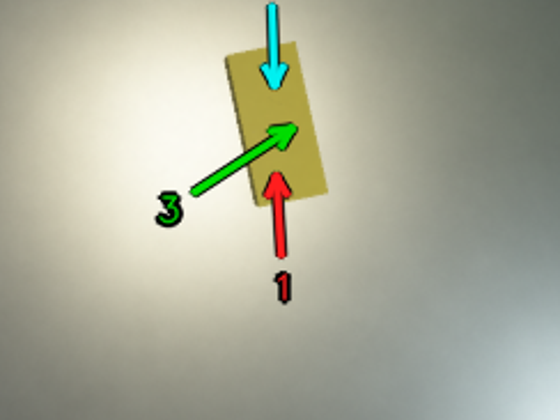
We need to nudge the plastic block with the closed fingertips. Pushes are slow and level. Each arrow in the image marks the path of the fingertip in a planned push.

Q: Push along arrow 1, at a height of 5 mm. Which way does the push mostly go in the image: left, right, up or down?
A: up

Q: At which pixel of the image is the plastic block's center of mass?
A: (274, 124)

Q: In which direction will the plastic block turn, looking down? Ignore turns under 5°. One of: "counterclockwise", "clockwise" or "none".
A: none
